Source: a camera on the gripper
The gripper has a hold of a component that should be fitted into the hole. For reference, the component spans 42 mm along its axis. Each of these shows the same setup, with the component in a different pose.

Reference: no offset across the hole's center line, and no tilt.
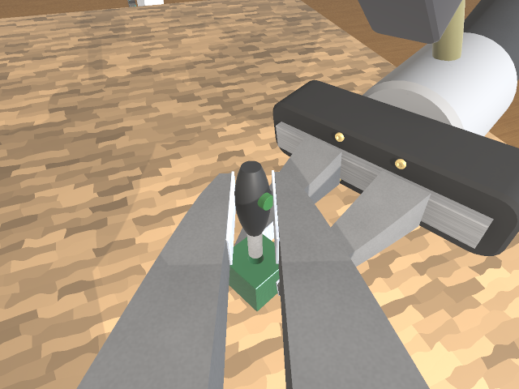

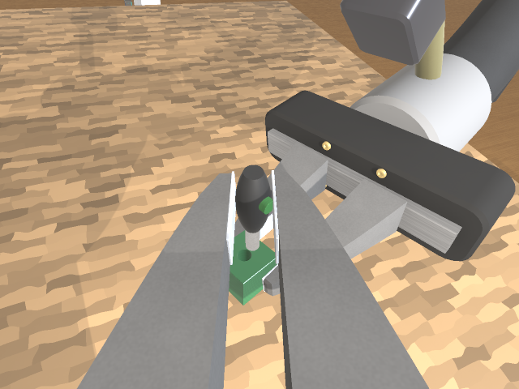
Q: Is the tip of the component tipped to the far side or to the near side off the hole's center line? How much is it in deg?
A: Far side, 9 degrees
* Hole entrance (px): (244, 255)
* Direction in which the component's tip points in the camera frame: [-0.02, 0.65, 0.76]
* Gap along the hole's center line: 9.5 mm

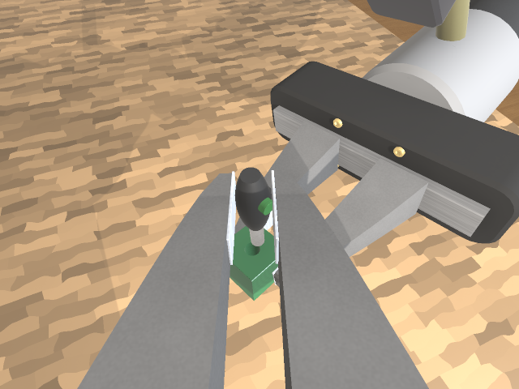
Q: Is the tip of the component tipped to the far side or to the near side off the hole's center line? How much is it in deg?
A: Far side, 8 degrees
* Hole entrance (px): (252, 249)
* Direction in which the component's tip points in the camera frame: [0.05, 0.59, 0.81]
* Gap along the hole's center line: 0.5 mm

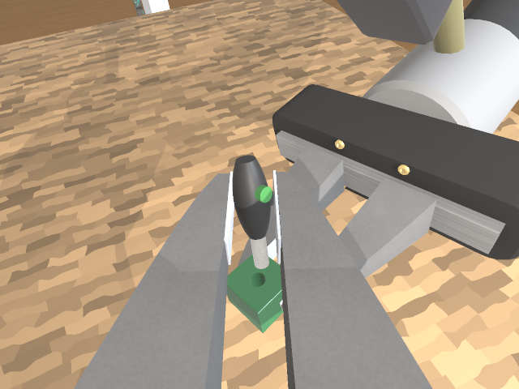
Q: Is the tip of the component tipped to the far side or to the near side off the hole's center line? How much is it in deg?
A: Near side, 15 degrees
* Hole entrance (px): (257, 279)
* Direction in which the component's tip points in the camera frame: [0.12, 0.88, 0.46]
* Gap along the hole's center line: 11.0 mm

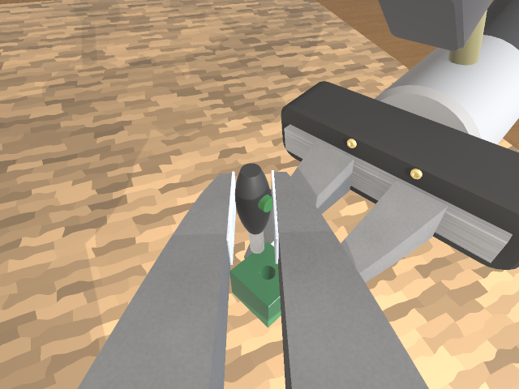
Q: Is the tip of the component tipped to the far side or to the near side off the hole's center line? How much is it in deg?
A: Far side, 4 degrees
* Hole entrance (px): (267, 272)
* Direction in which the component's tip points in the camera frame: [0.04, 0.69, 0.72]
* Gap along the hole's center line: 2.8 mm

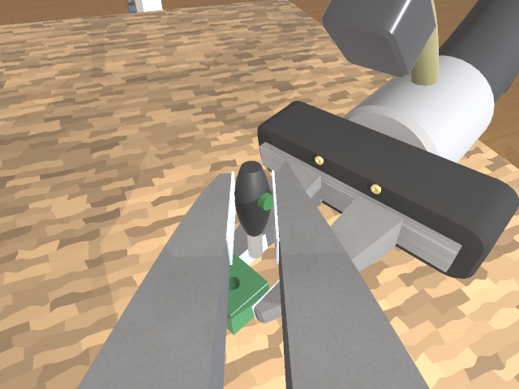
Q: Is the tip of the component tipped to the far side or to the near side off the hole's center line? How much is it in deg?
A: 0 degrees
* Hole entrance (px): (232, 283)
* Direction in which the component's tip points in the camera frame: [0.03, 0.75, 0.66]
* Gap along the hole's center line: 14.7 mm

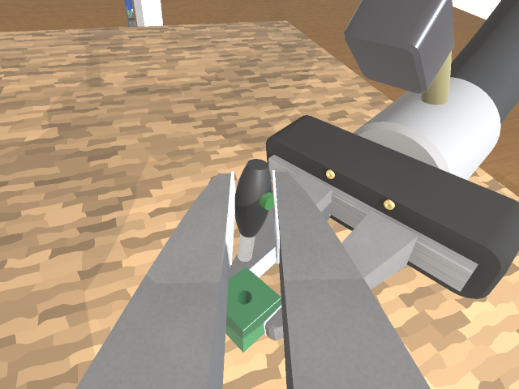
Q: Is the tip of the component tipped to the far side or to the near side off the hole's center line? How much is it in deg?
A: Near side, 1 degree
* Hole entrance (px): (244, 297)
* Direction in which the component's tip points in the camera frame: [-0.12, 0.79, 0.60]
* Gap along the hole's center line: 15.3 mm

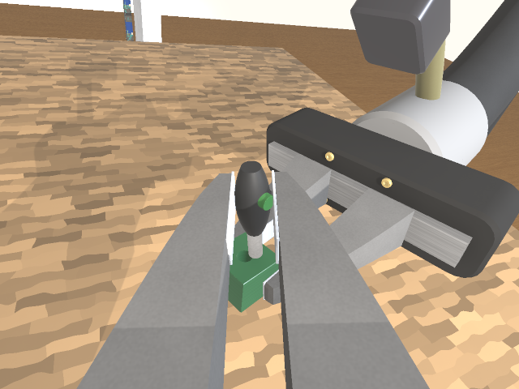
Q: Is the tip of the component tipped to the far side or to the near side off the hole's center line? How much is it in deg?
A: Far side, 8 degrees
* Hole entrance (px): (244, 256)
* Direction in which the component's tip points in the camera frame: [0.03, 0.75, 0.66]
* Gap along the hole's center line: 1.8 mm
